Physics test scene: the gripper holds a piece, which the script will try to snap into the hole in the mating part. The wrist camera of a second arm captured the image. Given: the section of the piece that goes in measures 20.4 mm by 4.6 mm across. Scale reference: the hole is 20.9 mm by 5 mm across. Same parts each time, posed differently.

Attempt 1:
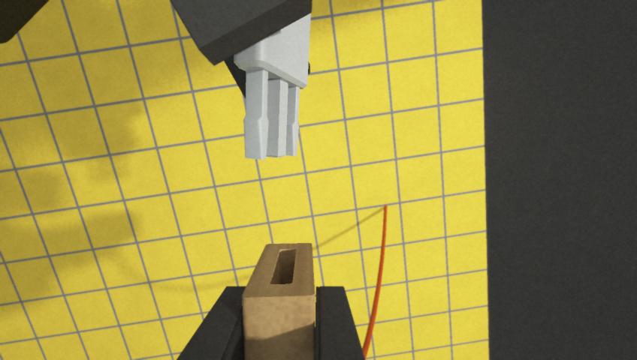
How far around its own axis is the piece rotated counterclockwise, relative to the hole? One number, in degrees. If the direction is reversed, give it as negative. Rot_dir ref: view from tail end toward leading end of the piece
-23

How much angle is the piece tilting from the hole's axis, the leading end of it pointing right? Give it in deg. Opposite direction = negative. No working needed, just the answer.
-3
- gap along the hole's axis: 27.8 mm

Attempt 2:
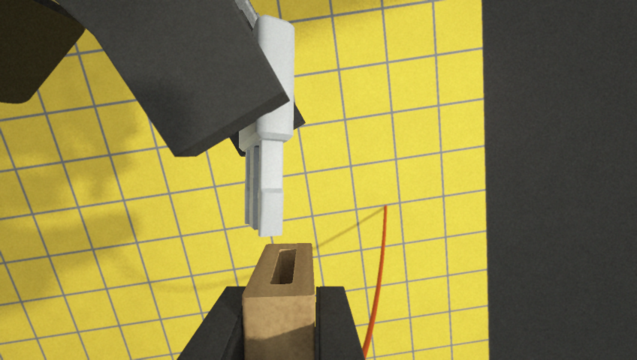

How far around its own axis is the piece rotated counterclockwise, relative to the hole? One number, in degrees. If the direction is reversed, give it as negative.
23

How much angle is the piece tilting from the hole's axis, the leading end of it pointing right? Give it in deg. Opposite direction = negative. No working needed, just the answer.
-2
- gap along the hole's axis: 11.3 mm

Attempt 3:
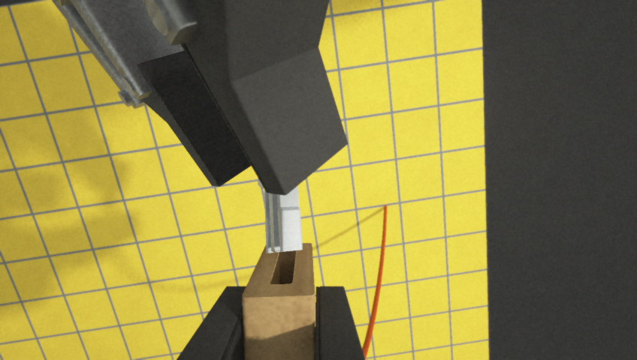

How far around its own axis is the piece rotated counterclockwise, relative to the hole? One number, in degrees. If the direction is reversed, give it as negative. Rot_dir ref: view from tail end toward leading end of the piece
20

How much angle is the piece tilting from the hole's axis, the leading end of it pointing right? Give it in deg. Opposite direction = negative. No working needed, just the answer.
2
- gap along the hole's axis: 4.5 mm
